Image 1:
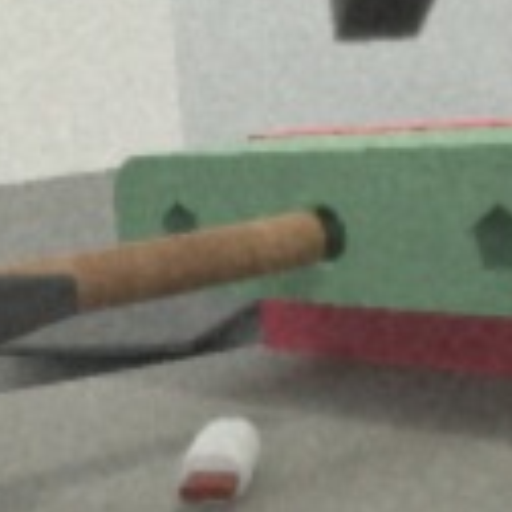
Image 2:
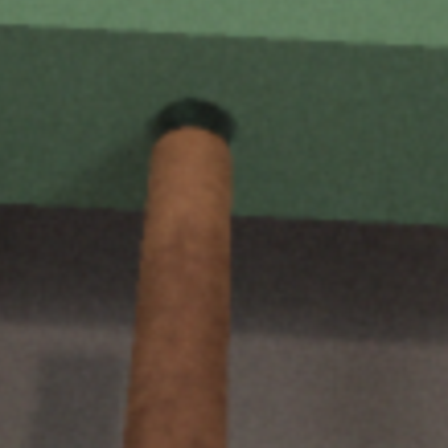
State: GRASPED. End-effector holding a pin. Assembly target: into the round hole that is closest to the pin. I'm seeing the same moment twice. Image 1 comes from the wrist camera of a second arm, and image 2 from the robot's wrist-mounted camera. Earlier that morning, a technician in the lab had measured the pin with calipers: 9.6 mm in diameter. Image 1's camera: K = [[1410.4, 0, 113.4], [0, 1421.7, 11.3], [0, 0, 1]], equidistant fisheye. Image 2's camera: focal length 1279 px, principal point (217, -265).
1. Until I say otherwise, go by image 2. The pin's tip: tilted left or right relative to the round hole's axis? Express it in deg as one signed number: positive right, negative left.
0

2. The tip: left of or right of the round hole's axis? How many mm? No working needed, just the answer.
0.0 mm
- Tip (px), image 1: (306, 239)
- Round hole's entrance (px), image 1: (322, 236)
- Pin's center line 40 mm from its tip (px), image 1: (124, 275)
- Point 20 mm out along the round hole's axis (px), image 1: (239, 253)
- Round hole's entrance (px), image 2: (192, 137)
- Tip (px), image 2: (191, 160)
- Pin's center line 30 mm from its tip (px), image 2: (179, 377)
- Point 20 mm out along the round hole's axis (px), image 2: (186, 265)
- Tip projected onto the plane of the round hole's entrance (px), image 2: (192, 136)
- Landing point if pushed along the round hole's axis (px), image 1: (322, 235)
